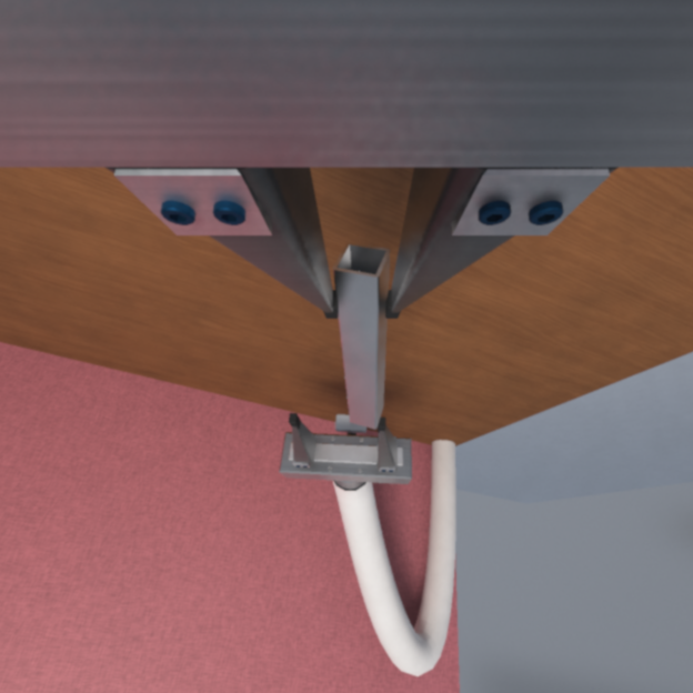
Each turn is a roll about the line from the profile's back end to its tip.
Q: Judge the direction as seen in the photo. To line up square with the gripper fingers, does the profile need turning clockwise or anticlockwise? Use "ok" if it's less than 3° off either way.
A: anticlockwise

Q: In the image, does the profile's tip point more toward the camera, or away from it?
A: away

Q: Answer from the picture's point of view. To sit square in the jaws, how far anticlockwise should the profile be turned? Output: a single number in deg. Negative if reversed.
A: 17

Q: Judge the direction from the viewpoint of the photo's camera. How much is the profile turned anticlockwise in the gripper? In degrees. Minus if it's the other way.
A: -17
